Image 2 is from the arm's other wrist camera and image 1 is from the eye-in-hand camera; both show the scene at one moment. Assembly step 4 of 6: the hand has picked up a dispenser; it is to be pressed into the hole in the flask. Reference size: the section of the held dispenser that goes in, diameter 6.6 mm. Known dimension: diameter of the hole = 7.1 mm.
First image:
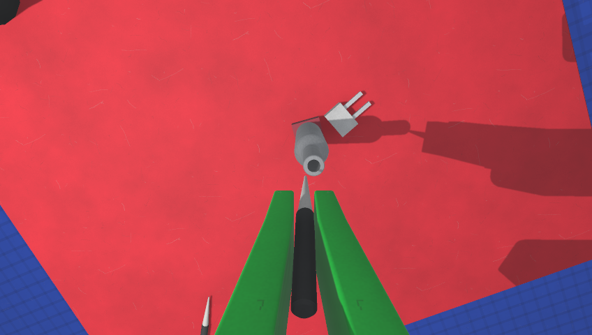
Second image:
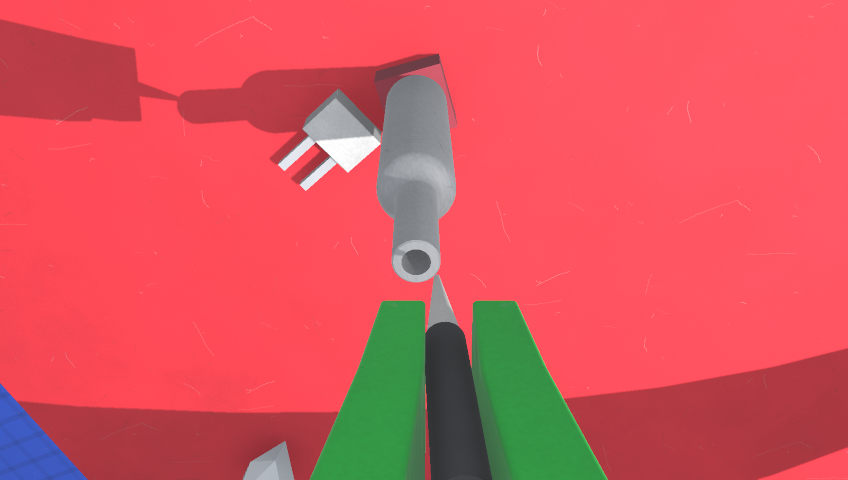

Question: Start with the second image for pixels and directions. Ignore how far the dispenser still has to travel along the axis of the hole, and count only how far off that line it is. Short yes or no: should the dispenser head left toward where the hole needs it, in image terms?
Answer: Yes

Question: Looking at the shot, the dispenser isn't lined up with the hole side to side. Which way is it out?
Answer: Right

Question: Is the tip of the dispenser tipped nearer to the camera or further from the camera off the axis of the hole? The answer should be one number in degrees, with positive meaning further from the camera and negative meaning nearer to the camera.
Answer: 12

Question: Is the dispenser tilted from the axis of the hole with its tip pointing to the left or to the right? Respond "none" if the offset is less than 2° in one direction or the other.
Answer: none

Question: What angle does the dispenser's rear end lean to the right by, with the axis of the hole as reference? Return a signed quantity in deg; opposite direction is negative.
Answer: 1

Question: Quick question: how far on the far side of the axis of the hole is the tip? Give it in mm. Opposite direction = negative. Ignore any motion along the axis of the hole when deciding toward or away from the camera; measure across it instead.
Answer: -3

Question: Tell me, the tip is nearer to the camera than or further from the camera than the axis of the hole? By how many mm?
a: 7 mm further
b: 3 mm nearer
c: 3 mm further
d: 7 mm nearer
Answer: b
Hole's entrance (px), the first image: [313, 165]
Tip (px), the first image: [305, 176]
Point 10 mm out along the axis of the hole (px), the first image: [314, 170]
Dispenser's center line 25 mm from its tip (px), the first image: [305, 202]
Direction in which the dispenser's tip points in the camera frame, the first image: [0.03, -0.43, 0.90]
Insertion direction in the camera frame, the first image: [0.02, -0.24, 0.97]
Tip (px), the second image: [436, 277]
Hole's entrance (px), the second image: [416, 262]
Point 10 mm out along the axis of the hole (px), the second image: [416, 284]
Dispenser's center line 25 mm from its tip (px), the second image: [441, 319]
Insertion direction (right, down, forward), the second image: [-0.02, -0.48, 0.88]
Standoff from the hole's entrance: 12 mm
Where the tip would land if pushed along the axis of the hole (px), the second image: [435, 251]
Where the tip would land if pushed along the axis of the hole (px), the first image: [305, 171]
